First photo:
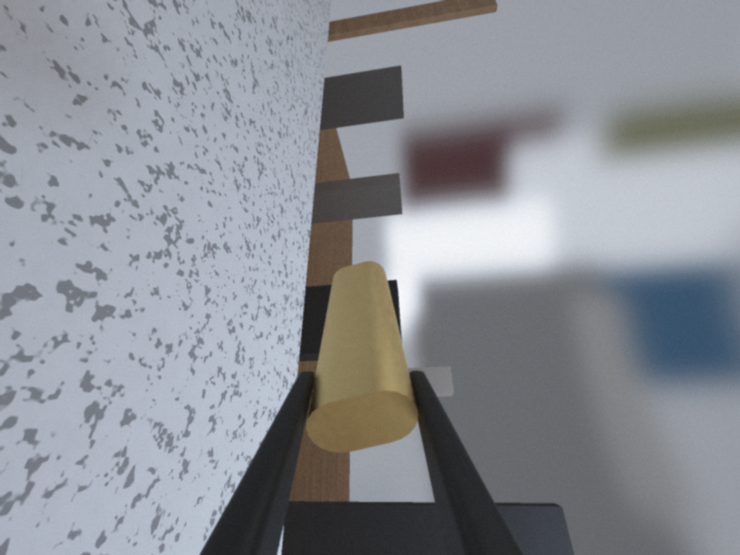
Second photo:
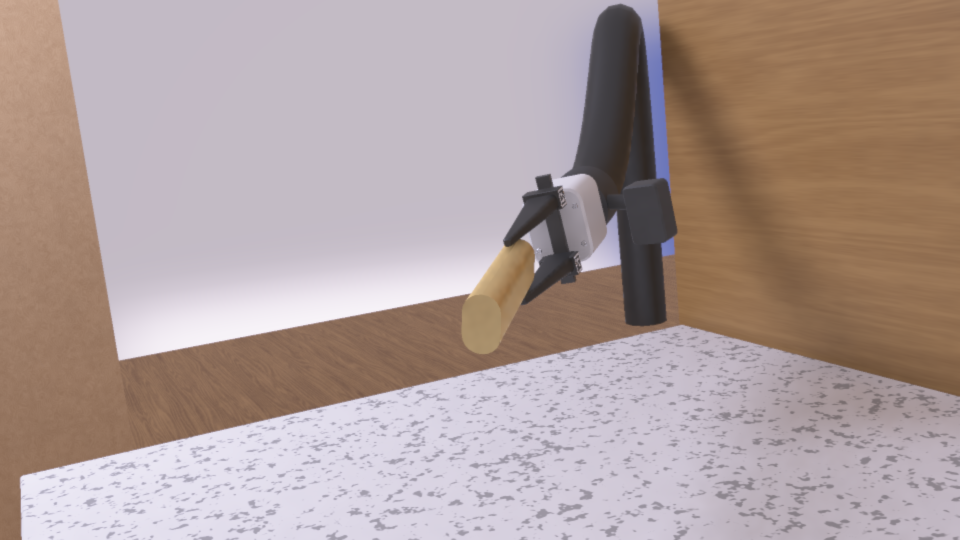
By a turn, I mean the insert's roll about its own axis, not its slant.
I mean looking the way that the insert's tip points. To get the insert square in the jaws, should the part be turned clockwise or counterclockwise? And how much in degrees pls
16° clockwise
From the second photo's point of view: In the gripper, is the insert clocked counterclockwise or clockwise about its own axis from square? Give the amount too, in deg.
16° clockwise
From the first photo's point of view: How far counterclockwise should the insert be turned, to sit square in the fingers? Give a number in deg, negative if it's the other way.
-16
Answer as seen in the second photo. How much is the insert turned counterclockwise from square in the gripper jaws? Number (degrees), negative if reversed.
-16
